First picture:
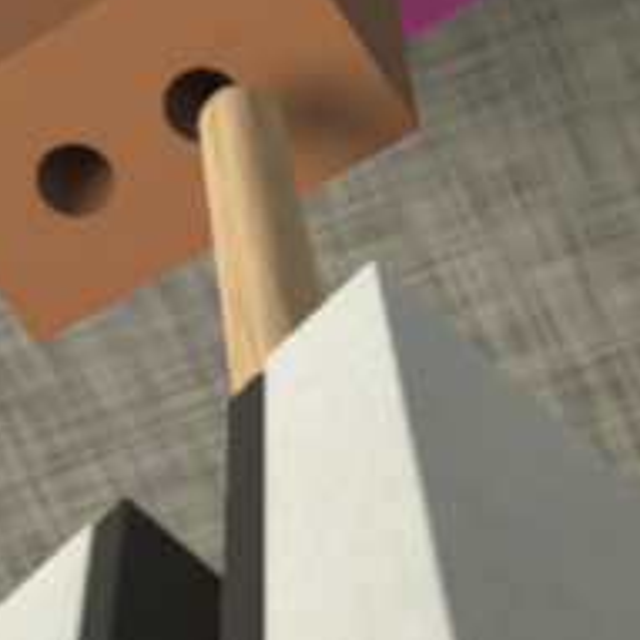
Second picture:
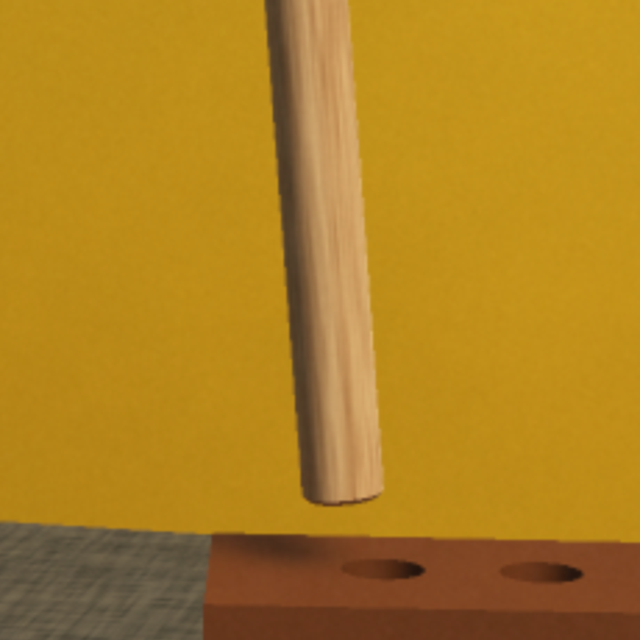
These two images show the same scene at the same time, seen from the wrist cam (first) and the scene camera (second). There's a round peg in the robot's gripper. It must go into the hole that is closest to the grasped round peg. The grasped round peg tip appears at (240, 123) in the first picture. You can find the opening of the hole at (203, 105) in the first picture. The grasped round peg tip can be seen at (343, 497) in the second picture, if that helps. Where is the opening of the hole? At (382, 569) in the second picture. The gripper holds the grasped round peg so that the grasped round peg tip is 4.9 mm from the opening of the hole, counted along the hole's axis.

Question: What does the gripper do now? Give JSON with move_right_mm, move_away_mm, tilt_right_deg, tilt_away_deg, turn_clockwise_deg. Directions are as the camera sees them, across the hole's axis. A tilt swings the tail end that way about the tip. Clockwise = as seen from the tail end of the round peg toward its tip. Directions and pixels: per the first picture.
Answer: {"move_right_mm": -2.7, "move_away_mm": 1.2, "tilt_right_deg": -5, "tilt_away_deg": 4, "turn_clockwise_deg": 0}
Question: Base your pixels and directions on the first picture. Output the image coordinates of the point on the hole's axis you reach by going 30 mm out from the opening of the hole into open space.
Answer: (186, 335)
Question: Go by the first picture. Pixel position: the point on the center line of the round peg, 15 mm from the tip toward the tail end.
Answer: (257, 217)
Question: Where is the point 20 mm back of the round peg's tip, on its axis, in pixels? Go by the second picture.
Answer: (322, 217)
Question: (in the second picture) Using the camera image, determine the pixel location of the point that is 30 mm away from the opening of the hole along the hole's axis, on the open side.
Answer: (397, 146)
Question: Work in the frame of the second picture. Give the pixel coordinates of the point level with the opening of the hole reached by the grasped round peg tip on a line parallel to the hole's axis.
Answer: (340, 566)
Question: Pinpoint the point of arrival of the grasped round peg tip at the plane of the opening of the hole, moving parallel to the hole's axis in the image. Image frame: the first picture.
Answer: (241, 92)
